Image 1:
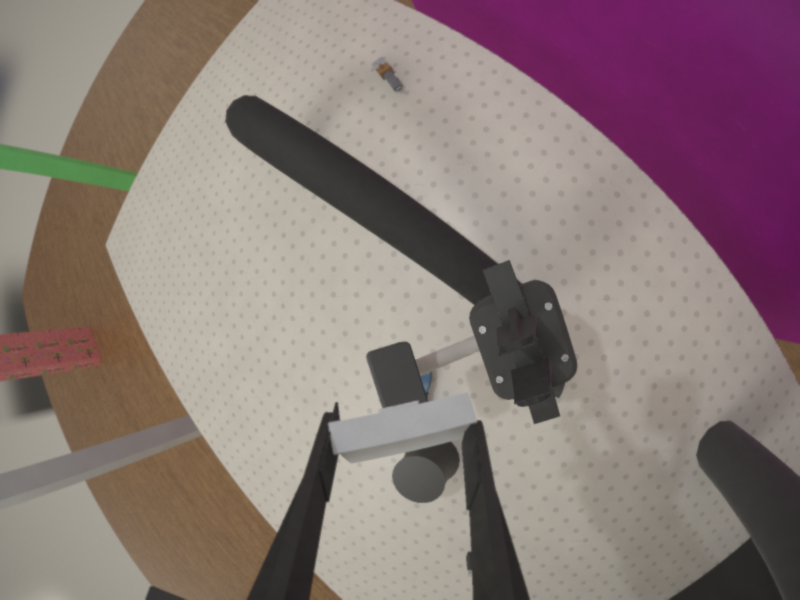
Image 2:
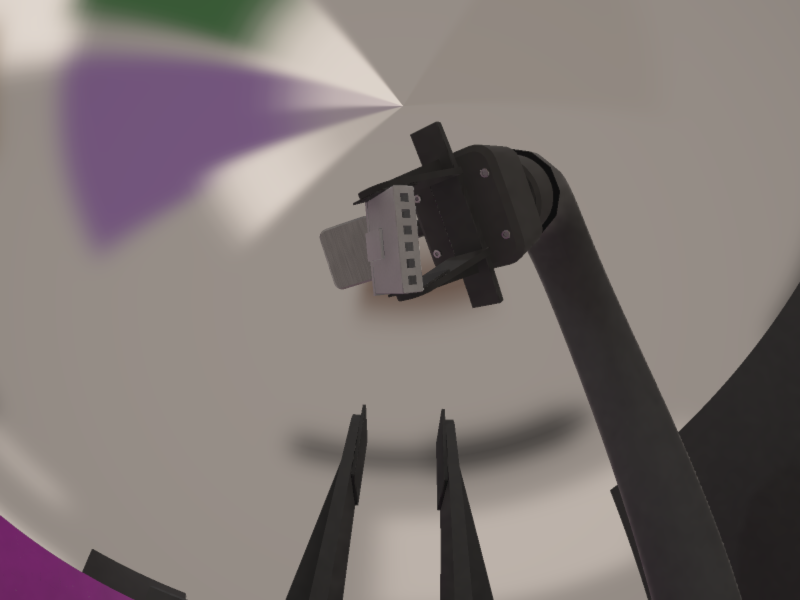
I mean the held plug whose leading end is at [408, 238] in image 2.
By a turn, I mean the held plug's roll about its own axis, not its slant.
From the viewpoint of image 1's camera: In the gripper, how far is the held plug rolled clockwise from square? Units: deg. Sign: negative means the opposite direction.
-16.5
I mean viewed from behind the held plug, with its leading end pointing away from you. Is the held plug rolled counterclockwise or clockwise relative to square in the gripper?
counterclockwise
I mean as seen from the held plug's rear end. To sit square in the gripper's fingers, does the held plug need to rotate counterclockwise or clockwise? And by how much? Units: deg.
clockwise, 16.5 degrees
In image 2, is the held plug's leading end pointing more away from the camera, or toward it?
toward
